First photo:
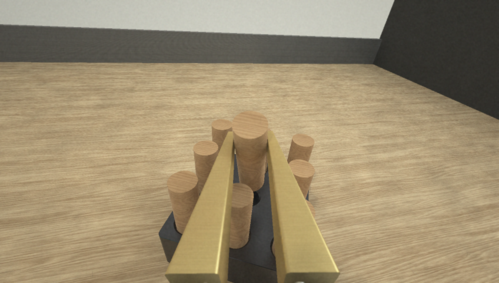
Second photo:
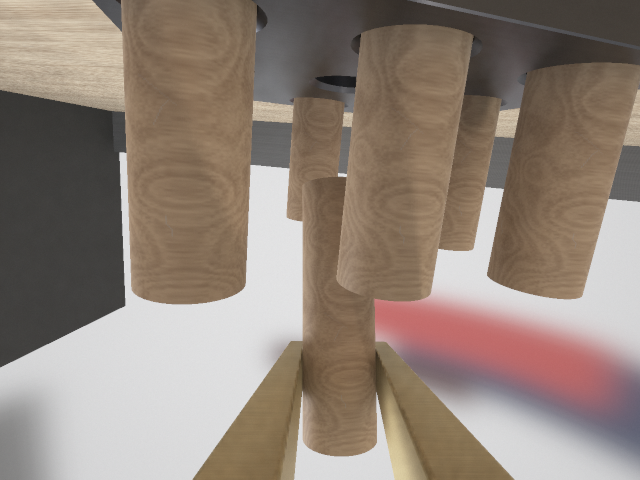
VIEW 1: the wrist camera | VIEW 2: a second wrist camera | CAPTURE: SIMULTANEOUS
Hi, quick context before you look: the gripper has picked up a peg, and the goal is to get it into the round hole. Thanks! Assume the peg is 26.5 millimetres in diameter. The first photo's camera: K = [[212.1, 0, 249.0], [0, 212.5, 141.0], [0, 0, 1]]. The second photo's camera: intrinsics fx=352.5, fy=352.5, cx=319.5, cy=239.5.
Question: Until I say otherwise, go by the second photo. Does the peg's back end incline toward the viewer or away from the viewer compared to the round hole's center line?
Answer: toward
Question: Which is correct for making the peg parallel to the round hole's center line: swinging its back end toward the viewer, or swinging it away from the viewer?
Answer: away
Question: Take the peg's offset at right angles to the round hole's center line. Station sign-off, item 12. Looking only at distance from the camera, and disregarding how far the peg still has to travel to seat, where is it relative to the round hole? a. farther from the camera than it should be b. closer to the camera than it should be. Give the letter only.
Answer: b
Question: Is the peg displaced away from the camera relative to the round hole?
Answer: No
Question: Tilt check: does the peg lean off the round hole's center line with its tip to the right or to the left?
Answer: left
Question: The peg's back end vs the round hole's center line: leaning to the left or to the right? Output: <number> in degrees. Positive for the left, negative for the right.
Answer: -6
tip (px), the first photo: [251, 179]
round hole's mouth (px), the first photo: [248, 195]
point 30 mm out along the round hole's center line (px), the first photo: [249, 178]
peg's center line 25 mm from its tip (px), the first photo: [251, 168]
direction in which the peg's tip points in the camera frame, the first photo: [0.02, 0.59, 0.81]
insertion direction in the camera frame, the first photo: [-0.07, 0.81, 0.58]
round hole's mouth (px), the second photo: [349, 85]
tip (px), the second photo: [337, 186]
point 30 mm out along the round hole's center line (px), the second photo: [341, 165]
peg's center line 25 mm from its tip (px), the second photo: [337, 251]
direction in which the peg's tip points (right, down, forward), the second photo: [0.00, -1.00, 0.09]
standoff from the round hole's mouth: 37.7 mm
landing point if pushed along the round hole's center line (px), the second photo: [347, 79]
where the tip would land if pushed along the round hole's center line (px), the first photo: [249, 202]
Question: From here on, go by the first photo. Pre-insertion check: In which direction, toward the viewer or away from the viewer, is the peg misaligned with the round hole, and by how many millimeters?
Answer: Toward the viewer, 9.4 mm
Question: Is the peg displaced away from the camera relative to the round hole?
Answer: No
